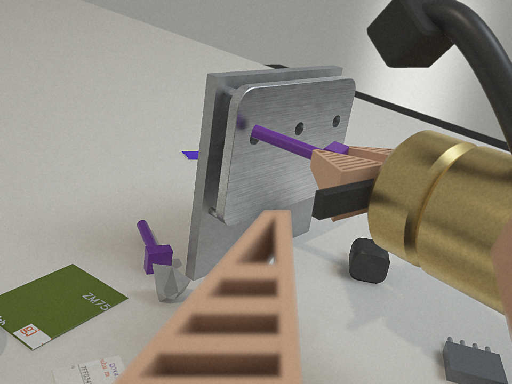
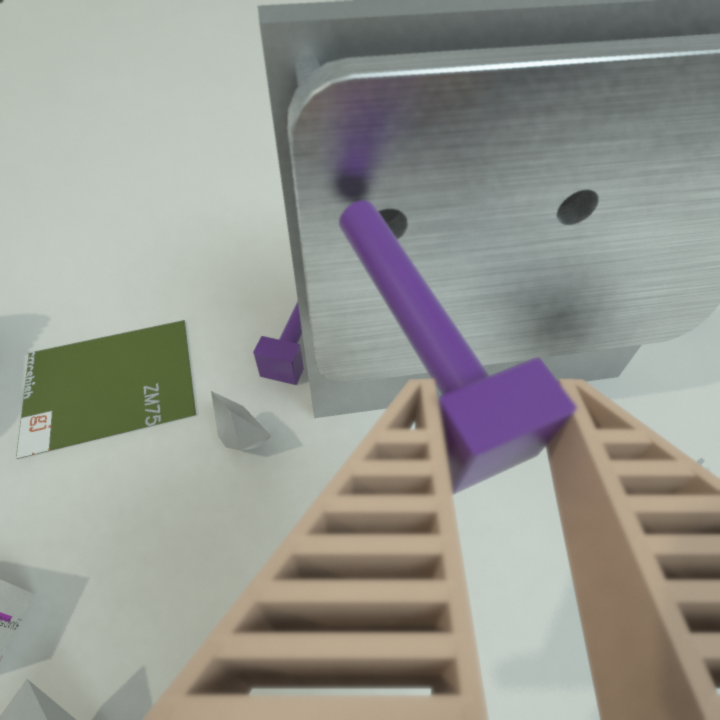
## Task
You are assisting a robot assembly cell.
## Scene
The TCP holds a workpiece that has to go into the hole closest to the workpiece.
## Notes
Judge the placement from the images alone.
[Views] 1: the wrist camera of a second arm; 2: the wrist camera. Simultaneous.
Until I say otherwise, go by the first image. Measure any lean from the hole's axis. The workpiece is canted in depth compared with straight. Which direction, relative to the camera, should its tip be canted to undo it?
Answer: Away from the camera

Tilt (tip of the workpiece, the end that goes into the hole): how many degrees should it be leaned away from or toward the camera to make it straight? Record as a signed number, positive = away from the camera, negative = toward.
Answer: 16°

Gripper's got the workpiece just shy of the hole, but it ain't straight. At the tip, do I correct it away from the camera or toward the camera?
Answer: Away

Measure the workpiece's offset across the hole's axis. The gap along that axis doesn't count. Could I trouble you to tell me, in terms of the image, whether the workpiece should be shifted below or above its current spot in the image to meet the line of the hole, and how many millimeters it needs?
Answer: Below, 3.9 mm

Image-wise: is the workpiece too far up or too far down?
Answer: Too far up

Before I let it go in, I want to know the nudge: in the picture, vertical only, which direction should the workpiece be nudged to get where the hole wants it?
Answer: Down

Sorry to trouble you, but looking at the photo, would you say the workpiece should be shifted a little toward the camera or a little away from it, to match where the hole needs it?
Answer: away

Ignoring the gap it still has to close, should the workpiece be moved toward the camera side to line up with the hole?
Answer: No

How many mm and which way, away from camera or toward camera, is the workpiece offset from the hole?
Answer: 9.7 mm toward the camera.
